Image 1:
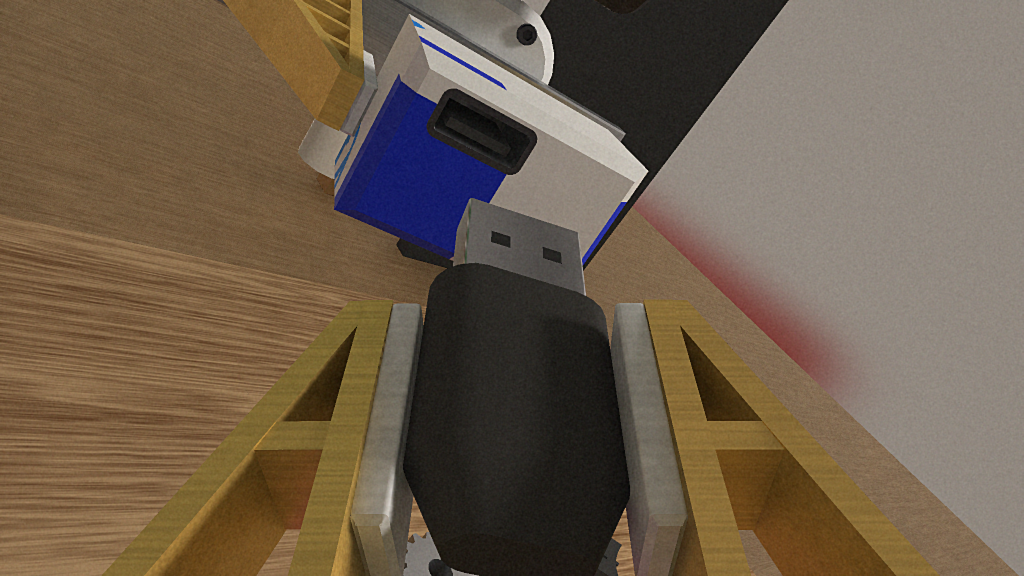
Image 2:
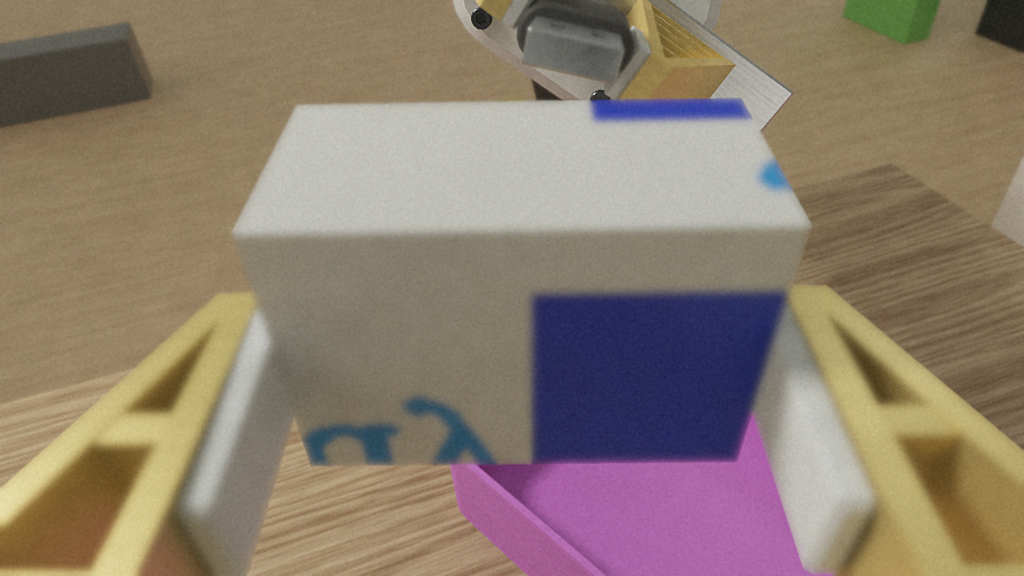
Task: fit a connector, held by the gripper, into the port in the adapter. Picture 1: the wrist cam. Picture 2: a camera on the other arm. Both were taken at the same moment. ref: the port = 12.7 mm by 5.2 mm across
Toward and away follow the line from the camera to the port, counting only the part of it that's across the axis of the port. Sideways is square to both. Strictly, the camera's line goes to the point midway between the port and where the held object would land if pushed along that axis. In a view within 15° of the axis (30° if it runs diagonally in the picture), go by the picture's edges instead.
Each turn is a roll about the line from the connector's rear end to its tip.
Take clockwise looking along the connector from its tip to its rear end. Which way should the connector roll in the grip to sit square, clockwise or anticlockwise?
Clockwise

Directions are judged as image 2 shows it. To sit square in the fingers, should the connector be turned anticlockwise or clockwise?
Clockwise
